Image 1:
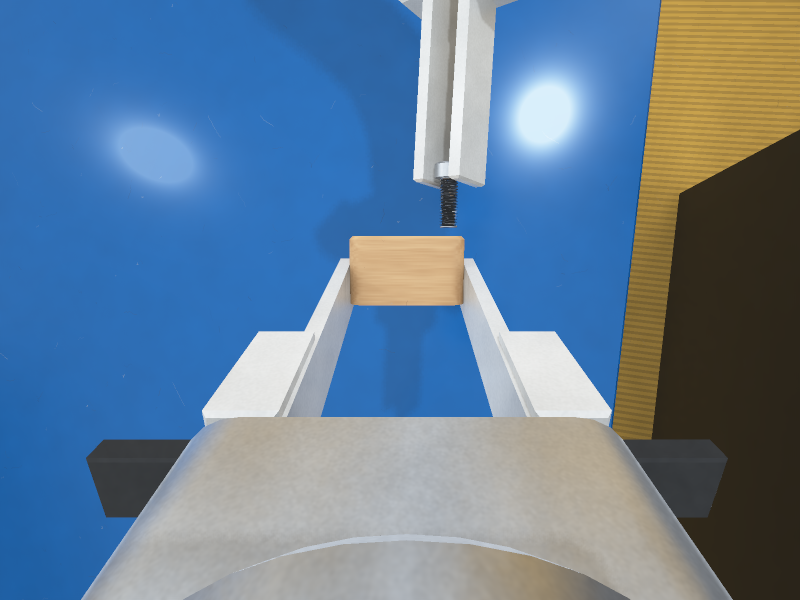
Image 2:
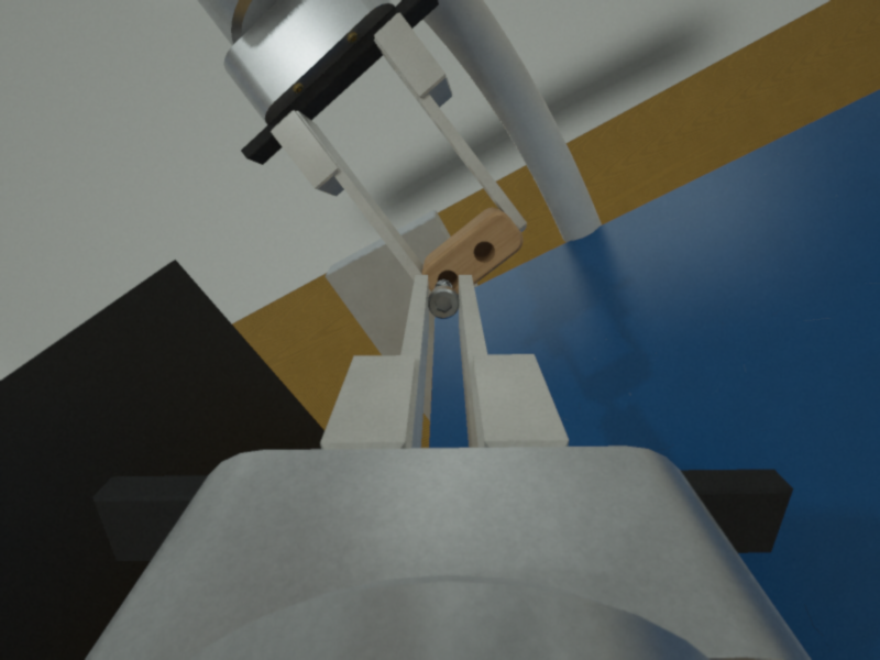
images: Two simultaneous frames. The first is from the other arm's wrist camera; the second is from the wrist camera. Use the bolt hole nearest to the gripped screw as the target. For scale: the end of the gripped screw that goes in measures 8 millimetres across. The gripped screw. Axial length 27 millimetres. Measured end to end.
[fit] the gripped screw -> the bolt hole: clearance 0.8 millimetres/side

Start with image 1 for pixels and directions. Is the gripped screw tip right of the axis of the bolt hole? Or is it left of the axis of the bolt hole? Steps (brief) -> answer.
Tip at (448, 227), bolt hole at (440, 235)
Gap along the axis ≈ 3.6 mm
Pushed straight in, it lands at (448, 235)
Its miss has a component of 7.5 px right
Scale that way ≈ 2.33 px/mm
Offset = 7.5 / 2.33 = 3.2 mm
So: right

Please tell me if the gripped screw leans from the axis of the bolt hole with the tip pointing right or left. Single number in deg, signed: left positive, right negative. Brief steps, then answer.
Tip at (448, 227)
20 mm back along its center line: (448, 179)
If it were straight, that would be at (448, 179)
The difference has a component of 0.0 px left
At about 2.37 px/mm, that's 0.0 / 2.37 = 0.0 mm
Its back end leans asin(0.0 / 20) = 0° that way
So: 0

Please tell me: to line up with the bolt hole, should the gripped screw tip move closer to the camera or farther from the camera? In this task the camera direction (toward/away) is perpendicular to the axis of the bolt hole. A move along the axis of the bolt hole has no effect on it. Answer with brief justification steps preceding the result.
Image 1: tip at (448, 227), bolt hole at (440, 235)
Image 2: tip at (443, 288), bolt hole at (447, 280)
Let g be the gap along the axis, d the offset away from image 1's camera, and s the offset to the right in image 1
s ≈ 3.2 mm
In image 1 it looks 3.6 mm out along the axis: 1.0 g + 0.01 d = 3.6
In image 2 it looks 3.4 mm out along the axis: 0.22 g + 0.84 d + 0.49 s = 3.4
Solving: g = 3.6 mm, d = 1.2 mm
So: closer
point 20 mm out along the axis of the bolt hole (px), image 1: (441, 188)
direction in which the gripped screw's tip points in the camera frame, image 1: [0.00, 0.99, 0.13]
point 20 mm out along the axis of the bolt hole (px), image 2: (448, 291)
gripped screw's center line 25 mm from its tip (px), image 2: (443, 303)
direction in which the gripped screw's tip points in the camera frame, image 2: [-0.01, -0.29, 0.96]
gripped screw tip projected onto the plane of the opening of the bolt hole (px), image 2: (443, 286)

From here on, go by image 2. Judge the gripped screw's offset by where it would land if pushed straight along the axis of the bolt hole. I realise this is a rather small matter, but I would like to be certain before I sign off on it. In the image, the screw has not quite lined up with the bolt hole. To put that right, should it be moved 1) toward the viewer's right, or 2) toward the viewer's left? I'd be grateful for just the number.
1

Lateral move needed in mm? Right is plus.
2.0 mm
